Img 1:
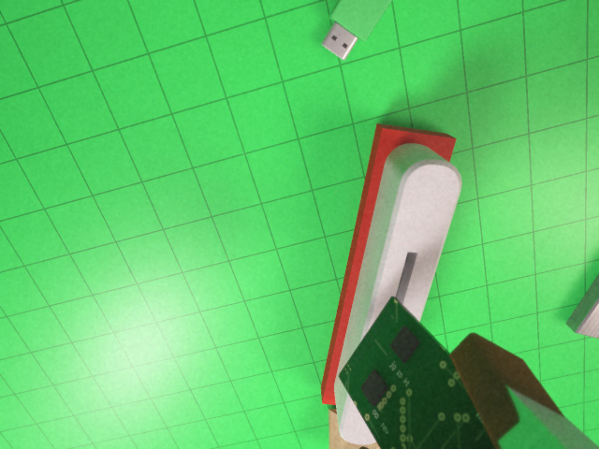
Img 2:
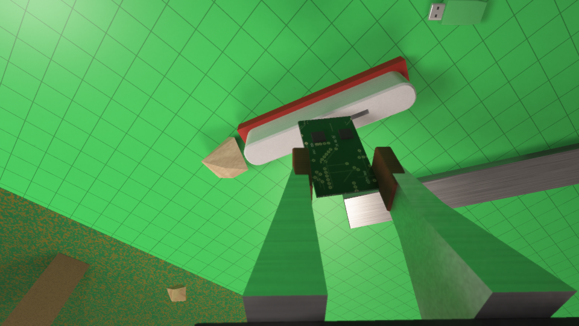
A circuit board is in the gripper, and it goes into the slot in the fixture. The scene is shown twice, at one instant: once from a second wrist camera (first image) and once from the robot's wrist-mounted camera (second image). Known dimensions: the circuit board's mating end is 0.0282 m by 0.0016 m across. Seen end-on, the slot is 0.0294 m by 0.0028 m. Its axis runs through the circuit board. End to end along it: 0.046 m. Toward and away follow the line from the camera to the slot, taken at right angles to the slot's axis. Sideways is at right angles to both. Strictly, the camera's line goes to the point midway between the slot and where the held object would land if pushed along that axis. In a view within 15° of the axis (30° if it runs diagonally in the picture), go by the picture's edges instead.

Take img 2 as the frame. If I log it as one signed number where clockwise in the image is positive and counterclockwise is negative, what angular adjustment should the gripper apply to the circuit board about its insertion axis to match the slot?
-23°

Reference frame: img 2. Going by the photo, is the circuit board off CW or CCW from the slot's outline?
It's off 23° CW.
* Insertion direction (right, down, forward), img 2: [-0.02, -0.58, 0.81]

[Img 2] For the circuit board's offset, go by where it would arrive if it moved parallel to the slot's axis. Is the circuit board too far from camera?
No

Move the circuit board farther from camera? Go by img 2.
Yes
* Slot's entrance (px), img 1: (400, 297)
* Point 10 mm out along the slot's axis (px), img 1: (409, 317)
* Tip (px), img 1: (365, 336)

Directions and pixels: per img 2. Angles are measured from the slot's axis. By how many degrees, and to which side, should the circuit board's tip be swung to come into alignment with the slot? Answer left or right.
2 degrees, right

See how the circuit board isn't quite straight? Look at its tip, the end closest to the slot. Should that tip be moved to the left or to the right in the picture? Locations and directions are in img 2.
Right
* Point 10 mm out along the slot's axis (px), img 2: (346, 129)
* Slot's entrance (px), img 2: (343, 121)
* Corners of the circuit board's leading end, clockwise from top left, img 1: (391, 295), (395, 296), (341, 376), (337, 375)
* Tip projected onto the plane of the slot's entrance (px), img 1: (361, 318)
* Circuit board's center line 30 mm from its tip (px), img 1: (432, 425)
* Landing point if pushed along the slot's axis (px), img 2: (322, 112)
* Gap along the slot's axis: 8.3 mm

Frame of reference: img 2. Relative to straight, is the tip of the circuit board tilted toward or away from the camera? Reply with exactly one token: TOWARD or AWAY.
TOWARD

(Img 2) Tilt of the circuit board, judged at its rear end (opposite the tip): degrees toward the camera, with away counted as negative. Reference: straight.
-19°

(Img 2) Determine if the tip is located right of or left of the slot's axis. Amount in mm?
Left, 9.5 mm

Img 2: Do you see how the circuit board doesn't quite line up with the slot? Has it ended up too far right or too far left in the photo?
It's ended up too far left.
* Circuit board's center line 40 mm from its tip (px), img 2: (345, 181)
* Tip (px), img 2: (324, 119)
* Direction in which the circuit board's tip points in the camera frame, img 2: [-0.16, -0.79, 0.60]
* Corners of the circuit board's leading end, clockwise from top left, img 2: (297, 120), (350, 115), (349, 117), (297, 123)

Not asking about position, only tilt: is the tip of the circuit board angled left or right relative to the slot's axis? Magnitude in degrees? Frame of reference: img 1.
Left, 17 deg

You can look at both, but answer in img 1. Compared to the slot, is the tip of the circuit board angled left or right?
Left.
